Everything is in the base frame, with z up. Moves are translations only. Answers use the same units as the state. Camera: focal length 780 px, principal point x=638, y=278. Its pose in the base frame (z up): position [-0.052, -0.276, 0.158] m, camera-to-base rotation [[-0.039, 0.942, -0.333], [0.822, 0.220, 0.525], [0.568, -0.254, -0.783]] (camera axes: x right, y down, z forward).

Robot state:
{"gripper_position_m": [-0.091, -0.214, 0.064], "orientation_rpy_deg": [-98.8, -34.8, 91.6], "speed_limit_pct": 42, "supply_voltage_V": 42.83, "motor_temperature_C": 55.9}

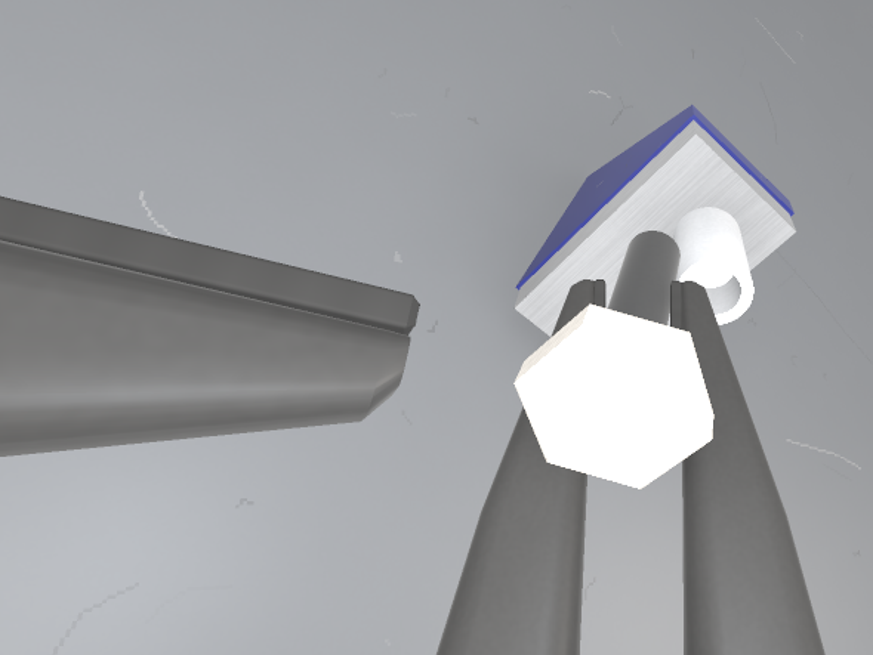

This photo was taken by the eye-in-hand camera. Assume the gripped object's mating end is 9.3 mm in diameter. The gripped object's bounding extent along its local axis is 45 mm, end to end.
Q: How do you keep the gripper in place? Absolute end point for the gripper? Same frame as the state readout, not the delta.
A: [-0.091, -0.214, 0.064]
